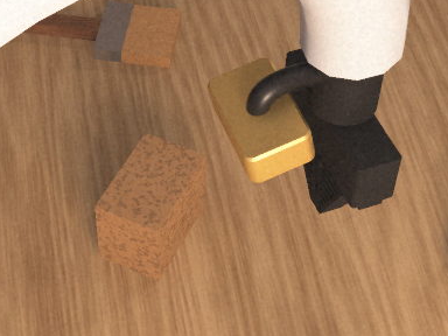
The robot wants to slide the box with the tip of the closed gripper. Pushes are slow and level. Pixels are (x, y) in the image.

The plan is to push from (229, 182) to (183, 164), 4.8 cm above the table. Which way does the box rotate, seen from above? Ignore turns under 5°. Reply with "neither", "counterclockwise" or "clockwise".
counterclockwise
